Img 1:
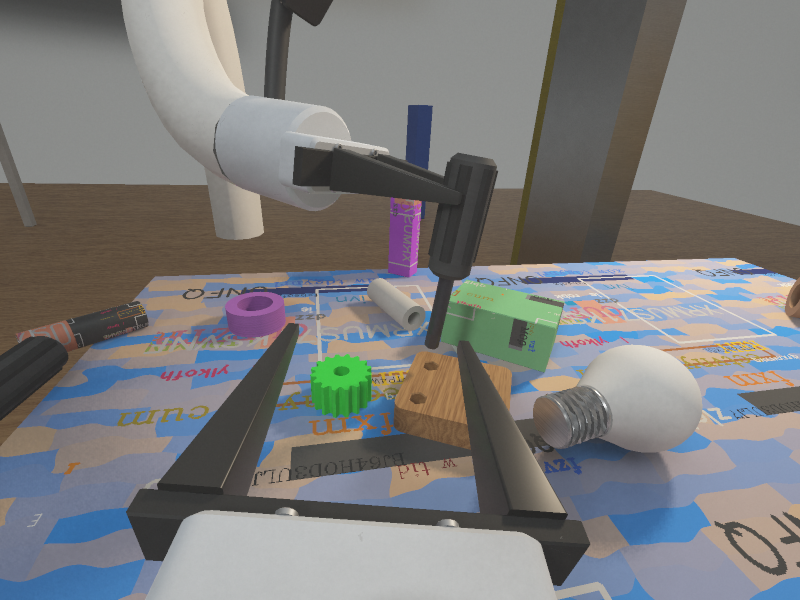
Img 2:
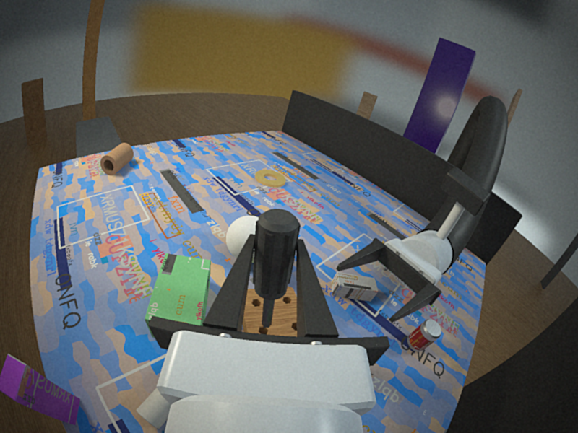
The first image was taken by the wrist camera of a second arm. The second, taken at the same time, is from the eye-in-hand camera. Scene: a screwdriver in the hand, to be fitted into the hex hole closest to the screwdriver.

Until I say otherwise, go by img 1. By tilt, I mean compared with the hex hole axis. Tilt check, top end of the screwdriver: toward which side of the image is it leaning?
Right

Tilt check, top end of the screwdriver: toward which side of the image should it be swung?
Left

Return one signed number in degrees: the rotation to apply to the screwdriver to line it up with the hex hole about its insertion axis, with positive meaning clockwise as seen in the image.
-17

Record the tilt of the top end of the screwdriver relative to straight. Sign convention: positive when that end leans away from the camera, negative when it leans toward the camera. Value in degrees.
5°

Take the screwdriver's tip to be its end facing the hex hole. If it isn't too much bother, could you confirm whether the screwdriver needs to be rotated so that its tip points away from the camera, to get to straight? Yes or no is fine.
Yes

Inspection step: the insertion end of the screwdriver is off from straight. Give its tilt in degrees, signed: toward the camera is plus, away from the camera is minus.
5°
